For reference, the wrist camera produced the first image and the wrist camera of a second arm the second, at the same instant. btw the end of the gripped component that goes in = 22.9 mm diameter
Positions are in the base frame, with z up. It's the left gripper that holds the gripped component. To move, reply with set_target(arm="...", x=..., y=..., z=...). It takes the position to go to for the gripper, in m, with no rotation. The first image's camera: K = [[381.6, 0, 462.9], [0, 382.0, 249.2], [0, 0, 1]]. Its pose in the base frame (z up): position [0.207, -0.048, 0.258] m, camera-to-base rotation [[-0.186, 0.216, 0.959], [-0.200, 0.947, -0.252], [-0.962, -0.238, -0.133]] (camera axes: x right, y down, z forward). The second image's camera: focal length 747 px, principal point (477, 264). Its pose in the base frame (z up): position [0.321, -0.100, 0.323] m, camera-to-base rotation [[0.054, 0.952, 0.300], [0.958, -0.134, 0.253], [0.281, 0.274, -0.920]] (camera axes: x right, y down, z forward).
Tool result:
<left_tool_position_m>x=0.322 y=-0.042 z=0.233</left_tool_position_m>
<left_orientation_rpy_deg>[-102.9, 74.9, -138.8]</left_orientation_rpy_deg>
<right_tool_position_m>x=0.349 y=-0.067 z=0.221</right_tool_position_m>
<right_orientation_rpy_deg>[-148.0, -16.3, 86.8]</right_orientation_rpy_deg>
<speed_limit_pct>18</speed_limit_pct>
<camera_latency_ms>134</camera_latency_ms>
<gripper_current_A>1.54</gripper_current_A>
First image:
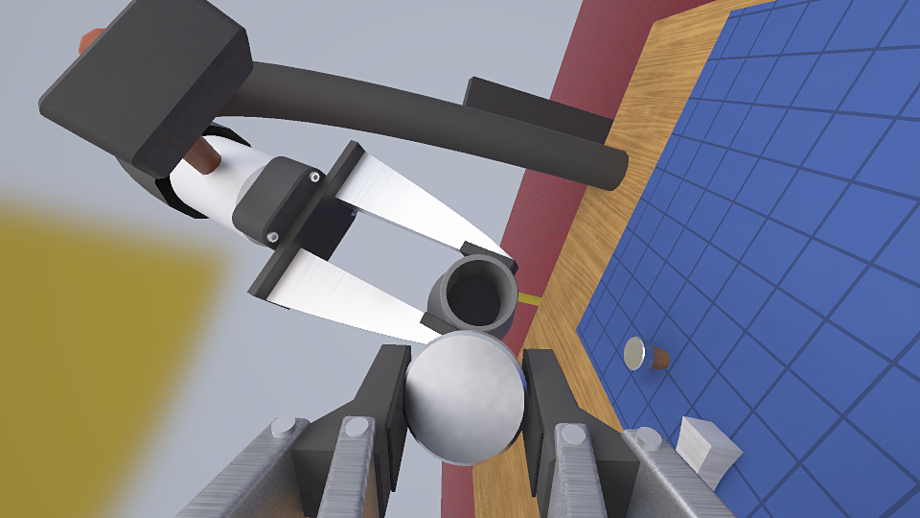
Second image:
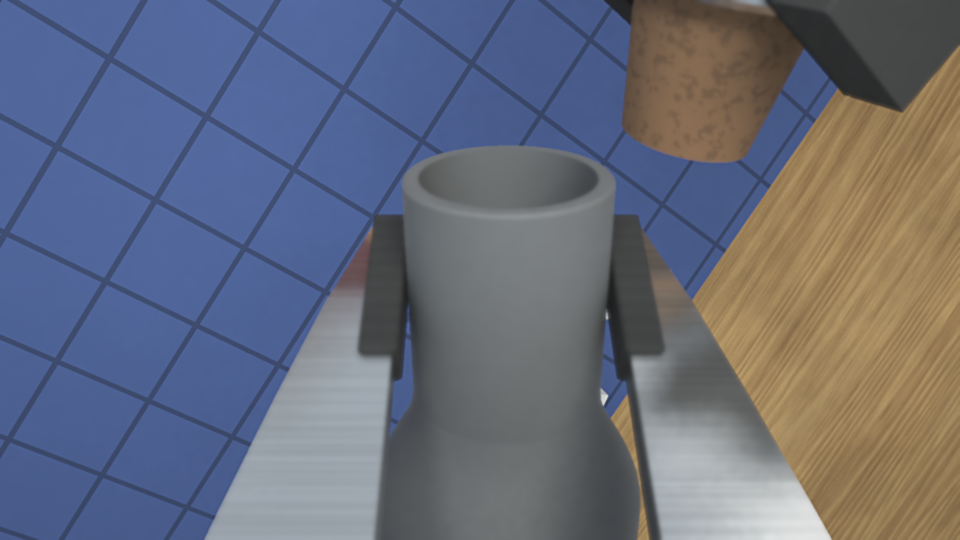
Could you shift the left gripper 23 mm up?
set_target(arm="left", x=0.322, y=-0.042, z=0.256)
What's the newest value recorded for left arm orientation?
[-102.9, 74.9, -138.8]
